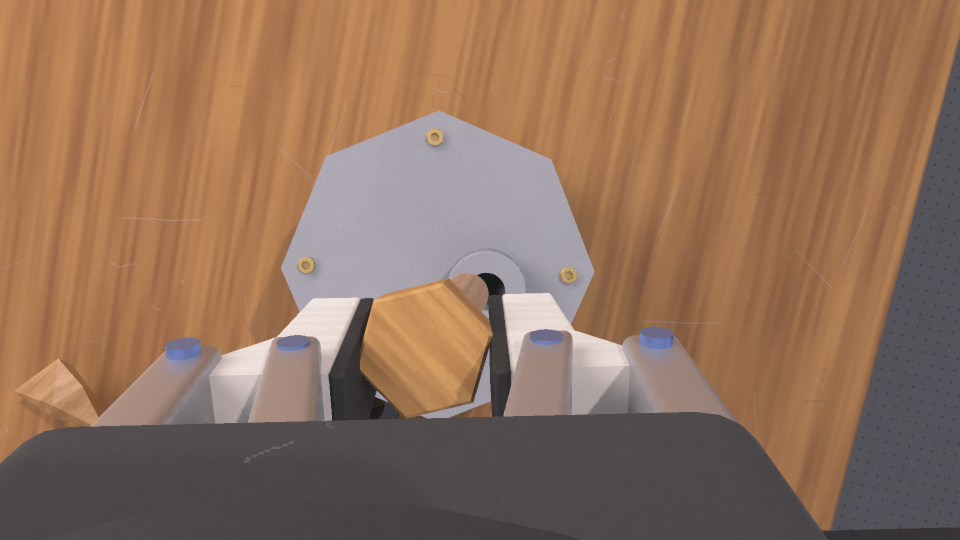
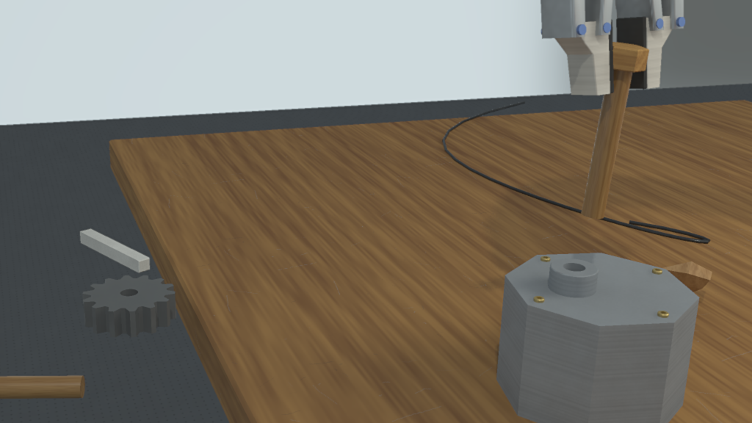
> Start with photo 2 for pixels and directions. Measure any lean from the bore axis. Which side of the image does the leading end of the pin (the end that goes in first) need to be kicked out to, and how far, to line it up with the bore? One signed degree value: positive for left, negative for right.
-4°
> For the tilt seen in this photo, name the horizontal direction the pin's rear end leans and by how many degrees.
Right, 4°
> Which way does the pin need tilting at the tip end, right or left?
Right
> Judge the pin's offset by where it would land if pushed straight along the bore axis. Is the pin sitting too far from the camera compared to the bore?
Yes
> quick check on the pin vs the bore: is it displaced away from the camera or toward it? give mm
away from the camera, 2 mm
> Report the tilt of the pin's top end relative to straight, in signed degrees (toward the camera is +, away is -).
-2°
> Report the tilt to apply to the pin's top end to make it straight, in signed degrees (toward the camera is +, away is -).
+2°
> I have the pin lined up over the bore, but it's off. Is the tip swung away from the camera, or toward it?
Toward the camera.
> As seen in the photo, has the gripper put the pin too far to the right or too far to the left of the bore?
It has put it too far to the right.
